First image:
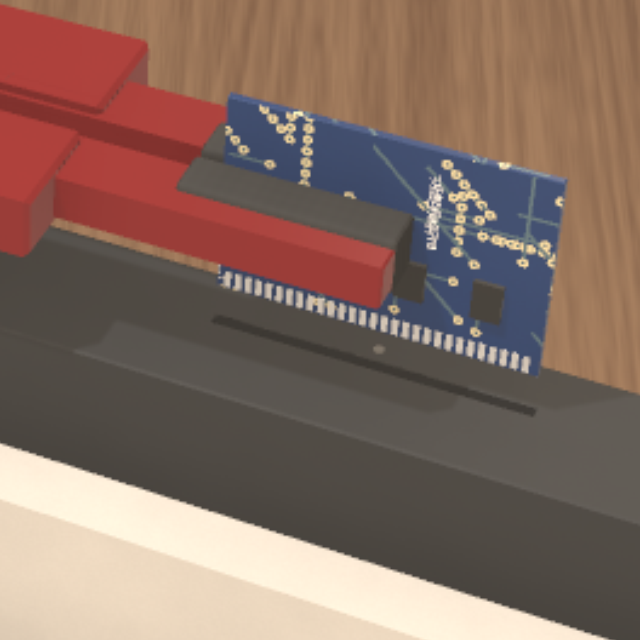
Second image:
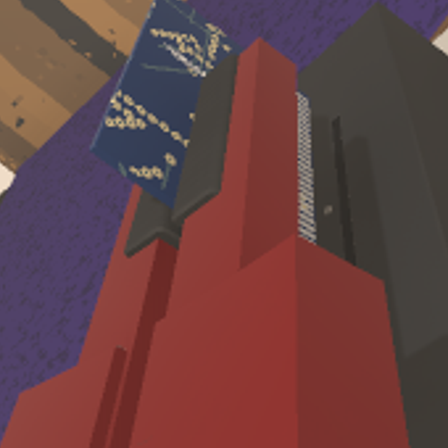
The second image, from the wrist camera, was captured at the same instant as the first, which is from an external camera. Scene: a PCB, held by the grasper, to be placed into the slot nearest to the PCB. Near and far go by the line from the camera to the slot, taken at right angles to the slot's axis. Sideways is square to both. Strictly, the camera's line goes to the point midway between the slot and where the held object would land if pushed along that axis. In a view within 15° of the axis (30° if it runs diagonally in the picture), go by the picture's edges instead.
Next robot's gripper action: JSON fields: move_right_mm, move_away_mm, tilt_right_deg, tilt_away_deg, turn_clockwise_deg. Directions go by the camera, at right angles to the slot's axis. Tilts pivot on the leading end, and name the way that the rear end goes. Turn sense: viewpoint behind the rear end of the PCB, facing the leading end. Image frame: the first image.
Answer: {"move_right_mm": -0.1, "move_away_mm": -0.1, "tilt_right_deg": 0, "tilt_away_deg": 0, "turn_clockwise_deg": 0}
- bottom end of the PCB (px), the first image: (375, 327)
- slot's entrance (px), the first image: (370, 363)
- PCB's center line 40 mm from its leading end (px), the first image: (392, 152)
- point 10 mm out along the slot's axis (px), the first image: (374, 322)
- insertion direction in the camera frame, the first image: [0.09, 0.77, 0.63]
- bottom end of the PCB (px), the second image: (310, 179)
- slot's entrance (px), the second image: (343, 199)
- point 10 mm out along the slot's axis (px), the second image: (306, 175)
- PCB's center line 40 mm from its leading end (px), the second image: (147, 63)
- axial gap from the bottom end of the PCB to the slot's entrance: 8.6 mm
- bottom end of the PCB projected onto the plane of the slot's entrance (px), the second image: (342, 199)
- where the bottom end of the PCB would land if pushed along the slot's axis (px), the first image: (371, 363)
